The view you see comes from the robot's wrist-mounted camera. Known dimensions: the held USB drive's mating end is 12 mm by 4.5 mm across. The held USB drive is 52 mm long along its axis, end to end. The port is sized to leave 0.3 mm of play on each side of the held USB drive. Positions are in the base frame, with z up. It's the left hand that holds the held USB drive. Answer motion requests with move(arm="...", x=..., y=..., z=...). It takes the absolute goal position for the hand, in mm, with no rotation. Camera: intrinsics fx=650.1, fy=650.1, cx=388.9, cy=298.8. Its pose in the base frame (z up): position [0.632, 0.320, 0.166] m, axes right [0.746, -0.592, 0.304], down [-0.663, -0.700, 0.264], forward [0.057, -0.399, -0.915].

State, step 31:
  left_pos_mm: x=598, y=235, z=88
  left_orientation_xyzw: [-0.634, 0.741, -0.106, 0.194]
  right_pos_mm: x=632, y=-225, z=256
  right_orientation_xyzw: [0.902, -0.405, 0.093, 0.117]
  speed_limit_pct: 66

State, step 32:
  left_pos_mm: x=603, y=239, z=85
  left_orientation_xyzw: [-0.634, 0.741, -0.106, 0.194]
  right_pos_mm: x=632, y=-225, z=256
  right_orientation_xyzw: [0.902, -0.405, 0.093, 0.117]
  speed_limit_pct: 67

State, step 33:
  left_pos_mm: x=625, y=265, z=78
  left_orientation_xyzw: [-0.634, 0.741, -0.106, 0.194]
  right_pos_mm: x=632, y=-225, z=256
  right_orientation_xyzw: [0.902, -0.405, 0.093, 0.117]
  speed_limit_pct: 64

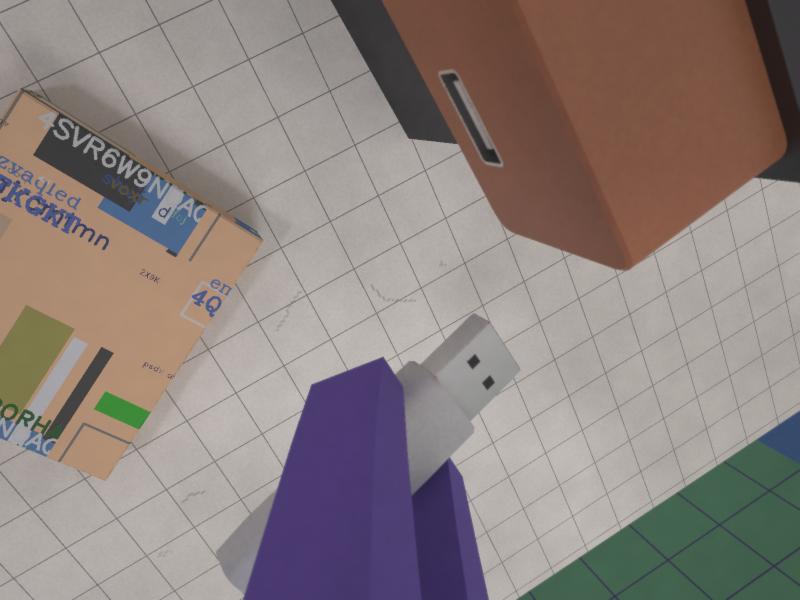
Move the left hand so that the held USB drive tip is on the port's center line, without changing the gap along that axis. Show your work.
Now at x=625, y=265, z=78
Move by x=4, y=34, z=10
x: 625 + 4 = 629
y: 265 + 34 = 299
z: 78 + 10 = 88
So: move(arm="left", x=629, y=299, z=88)
